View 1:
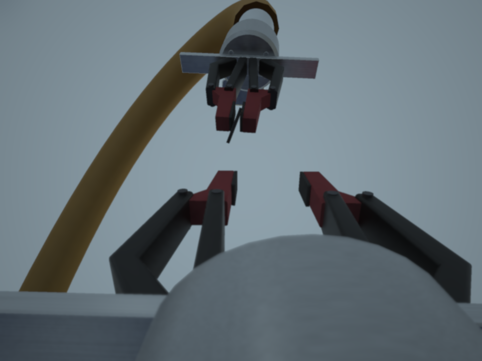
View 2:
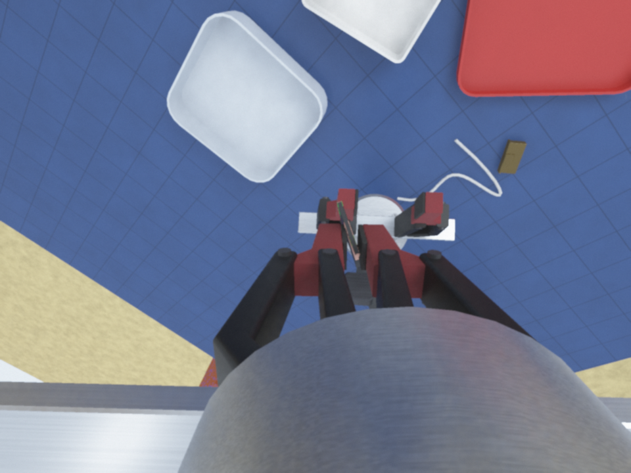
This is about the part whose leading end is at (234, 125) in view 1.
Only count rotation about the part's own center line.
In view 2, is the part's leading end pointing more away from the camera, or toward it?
Away
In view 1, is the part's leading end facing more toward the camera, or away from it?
Toward
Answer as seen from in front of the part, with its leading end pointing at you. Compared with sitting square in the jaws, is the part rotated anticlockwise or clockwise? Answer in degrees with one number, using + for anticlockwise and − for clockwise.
-18
